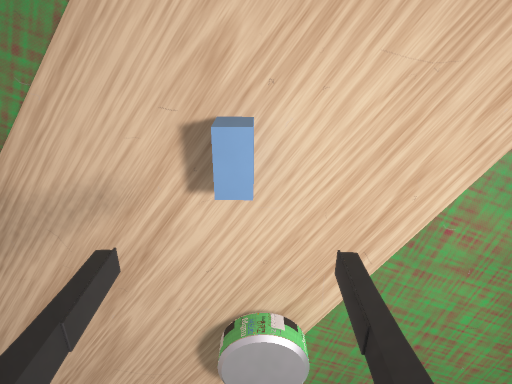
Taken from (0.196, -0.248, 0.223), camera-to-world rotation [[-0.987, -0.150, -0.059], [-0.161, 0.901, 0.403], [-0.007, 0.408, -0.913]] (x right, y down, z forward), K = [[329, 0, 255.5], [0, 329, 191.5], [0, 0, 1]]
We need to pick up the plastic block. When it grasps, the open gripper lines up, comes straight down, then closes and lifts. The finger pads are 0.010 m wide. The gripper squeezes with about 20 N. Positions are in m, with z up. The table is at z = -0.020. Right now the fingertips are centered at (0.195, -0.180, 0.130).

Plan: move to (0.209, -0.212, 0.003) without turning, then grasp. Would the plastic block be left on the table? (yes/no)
yes

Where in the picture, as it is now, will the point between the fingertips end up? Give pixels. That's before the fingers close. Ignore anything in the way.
(228, 101)

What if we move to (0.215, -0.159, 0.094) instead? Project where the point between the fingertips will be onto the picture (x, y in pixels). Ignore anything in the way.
(184, 246)

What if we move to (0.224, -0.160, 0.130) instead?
(139, 295)

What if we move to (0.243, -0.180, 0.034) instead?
(161, 153)

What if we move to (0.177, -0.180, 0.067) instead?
(273, 193)
